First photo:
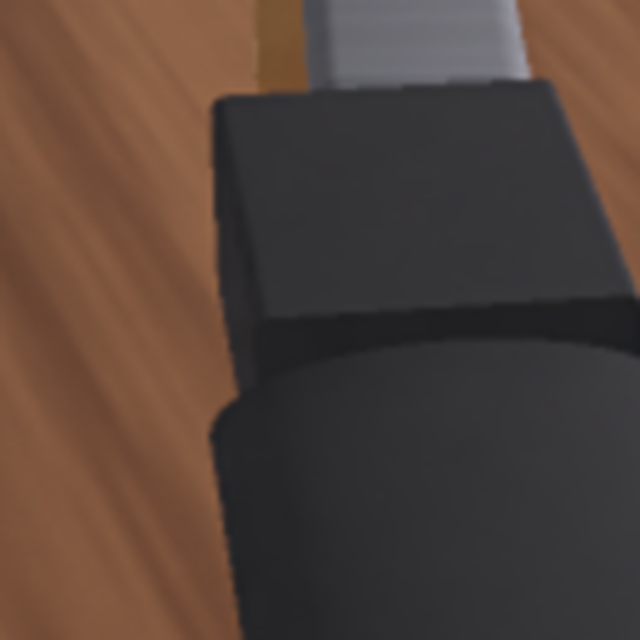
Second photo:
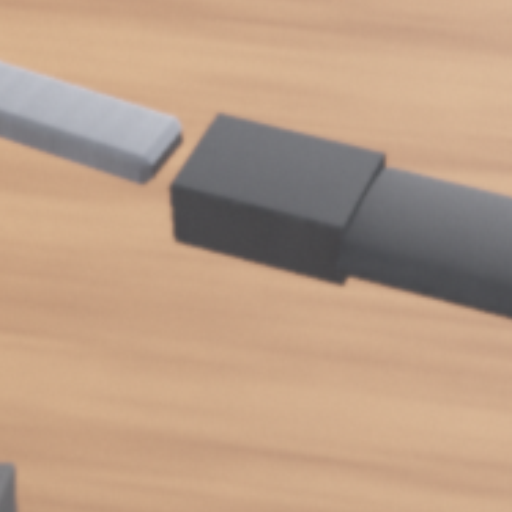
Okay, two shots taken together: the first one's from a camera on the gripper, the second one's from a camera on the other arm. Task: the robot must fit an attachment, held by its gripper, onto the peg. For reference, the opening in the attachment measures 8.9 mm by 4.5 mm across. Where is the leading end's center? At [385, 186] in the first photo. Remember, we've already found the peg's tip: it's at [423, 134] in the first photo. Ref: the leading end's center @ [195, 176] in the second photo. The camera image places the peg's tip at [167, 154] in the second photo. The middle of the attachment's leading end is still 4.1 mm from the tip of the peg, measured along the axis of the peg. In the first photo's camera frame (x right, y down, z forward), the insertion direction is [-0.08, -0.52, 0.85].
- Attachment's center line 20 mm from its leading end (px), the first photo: [458, 444]
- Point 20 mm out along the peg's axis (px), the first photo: [455, 389]
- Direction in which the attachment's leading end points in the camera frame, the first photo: [-0.16, -0.50, 0.85]
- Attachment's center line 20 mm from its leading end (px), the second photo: [380, 223]
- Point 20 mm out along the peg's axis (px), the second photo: [344, 211]
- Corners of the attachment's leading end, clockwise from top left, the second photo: [218, 109], [222, 167], [172, 244], [167, 185]
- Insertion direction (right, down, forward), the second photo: [-0.91, -0.28, 0.31]
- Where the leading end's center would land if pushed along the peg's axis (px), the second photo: [160, 164]
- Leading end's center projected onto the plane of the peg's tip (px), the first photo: [380, 139]
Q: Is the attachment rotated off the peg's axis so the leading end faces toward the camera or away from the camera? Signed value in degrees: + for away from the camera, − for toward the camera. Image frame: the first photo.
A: 1
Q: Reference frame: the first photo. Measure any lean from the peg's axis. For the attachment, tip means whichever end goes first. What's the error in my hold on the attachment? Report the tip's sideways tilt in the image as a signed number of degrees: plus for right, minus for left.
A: -4°
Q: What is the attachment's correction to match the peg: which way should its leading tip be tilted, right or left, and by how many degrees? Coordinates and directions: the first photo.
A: Right, 4 degrees
